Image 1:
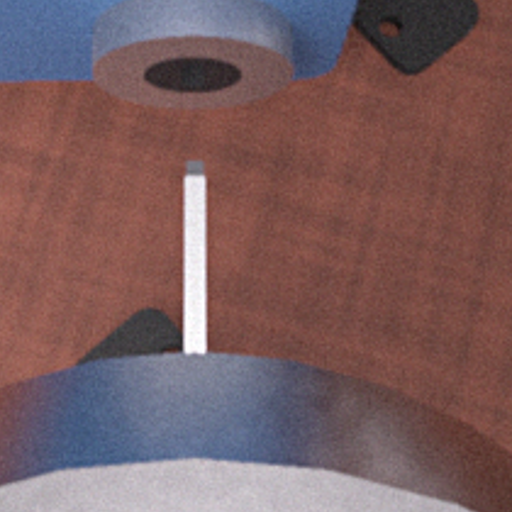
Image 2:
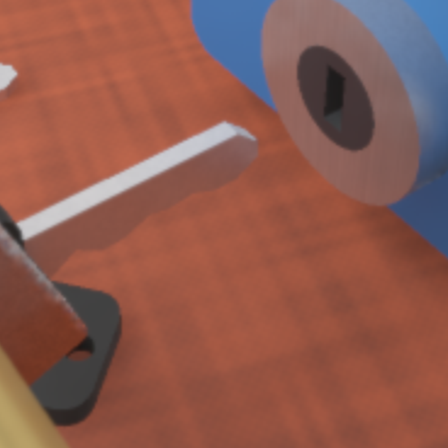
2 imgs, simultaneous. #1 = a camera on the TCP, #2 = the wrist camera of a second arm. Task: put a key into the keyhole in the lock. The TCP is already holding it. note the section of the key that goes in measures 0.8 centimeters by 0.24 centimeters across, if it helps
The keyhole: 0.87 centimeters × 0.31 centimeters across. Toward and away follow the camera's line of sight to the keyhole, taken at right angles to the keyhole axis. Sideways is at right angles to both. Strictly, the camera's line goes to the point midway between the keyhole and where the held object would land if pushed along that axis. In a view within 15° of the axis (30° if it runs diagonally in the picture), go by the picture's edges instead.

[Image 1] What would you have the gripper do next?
It's lined up and straight, so push it straight in.
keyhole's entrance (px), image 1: x=192, y=75
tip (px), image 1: x=195, y=163
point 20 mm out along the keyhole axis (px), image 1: x=193, y=213
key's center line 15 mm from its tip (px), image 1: x=195, y=273
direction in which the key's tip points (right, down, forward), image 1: [0.00, -0.93, 0.37]
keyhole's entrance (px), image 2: x=334, y=98
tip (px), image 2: x=251, y=142
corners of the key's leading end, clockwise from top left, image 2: x=245, y=129, x=258, y=141, x=257, y=156, x=244, y=144
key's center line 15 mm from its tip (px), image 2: x=144, y=196
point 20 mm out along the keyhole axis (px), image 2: x=201, y=165
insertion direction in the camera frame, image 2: [0.83, -0.35, 0.42]
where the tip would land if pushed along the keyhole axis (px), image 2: x=335, y=99
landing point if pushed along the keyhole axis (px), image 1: x=194, y=75
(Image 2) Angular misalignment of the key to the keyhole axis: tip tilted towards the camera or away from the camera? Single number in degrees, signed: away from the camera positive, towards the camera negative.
-0.2
